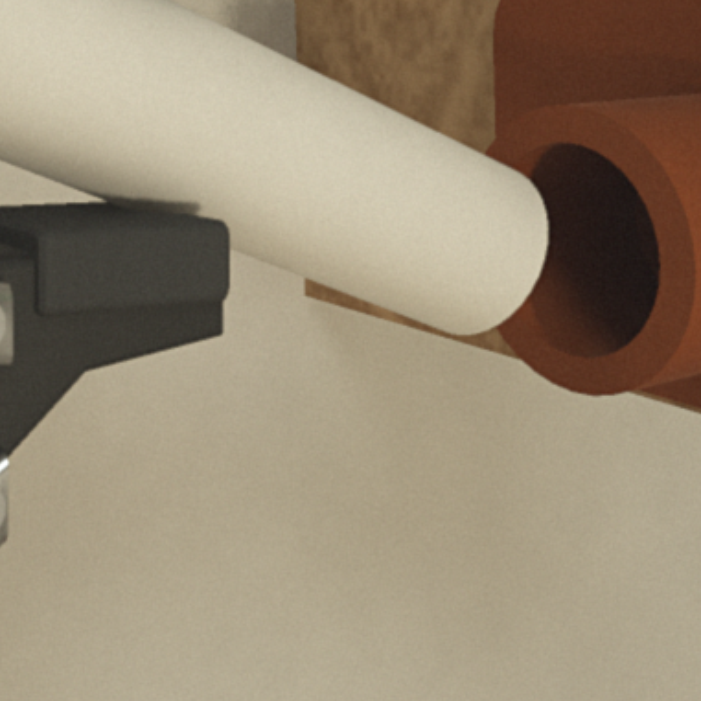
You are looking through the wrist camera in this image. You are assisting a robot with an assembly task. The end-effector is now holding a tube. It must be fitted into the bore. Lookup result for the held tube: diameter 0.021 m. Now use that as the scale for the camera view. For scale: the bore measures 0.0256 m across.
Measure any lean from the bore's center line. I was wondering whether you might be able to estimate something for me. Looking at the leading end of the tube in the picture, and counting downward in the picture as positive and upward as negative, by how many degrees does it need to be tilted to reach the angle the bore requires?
-23°
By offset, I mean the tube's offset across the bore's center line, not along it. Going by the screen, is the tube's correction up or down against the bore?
The correction is down on the screen.
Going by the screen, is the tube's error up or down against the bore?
The error is up on the screen.
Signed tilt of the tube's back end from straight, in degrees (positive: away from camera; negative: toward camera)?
-8°
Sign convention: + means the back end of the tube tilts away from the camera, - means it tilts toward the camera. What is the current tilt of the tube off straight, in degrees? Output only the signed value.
-8
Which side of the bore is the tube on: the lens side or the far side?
the far side
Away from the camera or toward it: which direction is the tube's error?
Away from the camera.
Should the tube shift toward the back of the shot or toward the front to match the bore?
Toward the front
